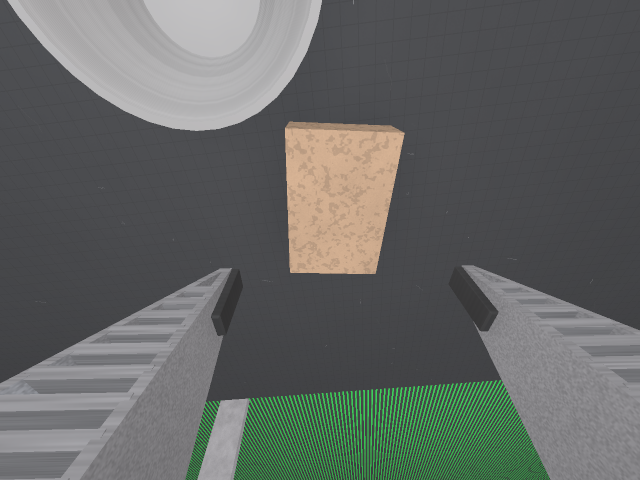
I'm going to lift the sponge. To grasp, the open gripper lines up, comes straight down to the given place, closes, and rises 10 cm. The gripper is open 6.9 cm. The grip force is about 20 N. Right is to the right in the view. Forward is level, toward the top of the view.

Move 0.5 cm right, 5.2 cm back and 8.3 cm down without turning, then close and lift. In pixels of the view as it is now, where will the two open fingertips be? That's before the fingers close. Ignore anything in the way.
(289, 256) and (384, 255)

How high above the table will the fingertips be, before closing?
1.2 cm

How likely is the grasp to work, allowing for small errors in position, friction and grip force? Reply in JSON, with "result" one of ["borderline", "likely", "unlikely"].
{"result": "borderline"}

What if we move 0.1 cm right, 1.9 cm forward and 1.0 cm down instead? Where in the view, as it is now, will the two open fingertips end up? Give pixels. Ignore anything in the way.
(241, 210) and (455, 208)

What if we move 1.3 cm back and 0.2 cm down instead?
(249, 300) and (438, 298)
